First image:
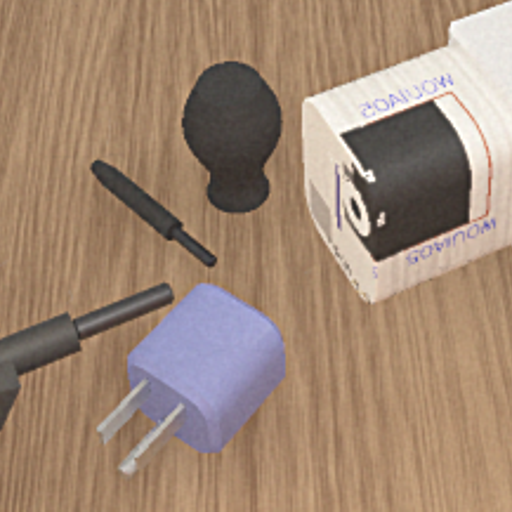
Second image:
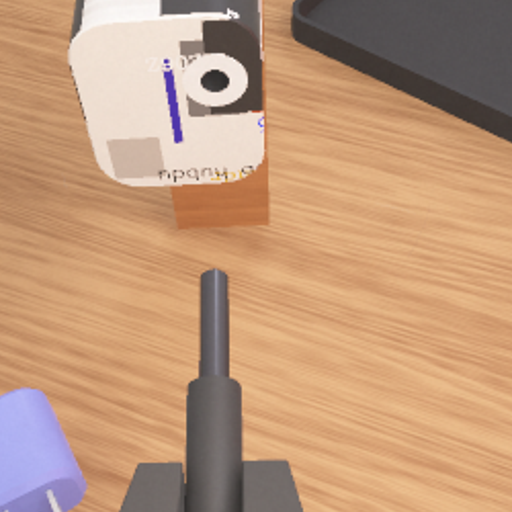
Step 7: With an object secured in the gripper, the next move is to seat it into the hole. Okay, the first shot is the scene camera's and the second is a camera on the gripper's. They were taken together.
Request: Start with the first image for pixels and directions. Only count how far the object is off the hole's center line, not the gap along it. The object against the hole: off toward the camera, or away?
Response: away
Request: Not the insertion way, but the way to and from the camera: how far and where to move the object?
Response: 2.1 mm closer to the camera
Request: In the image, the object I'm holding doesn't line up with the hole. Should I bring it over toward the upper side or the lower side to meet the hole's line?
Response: upper
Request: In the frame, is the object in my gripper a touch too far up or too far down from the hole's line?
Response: down
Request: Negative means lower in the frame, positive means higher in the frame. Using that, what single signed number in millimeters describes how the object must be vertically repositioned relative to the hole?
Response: +1.3 mm
